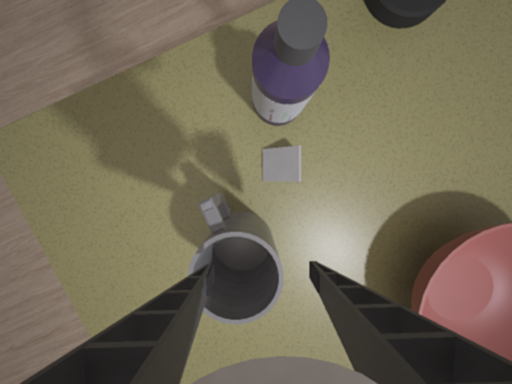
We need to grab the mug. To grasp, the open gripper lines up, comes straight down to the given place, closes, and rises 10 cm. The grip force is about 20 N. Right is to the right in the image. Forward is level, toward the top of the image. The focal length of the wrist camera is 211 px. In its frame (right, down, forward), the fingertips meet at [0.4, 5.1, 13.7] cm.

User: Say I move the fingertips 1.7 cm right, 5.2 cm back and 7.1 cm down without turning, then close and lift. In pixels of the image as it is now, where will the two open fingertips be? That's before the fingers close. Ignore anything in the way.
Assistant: [245, 289] and [305, 288]

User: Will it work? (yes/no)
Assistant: no

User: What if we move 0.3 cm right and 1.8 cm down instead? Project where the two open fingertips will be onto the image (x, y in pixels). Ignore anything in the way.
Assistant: [223, 260] and [306, 258]

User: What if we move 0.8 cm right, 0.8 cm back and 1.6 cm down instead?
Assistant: [229, 273] and [314, 270]
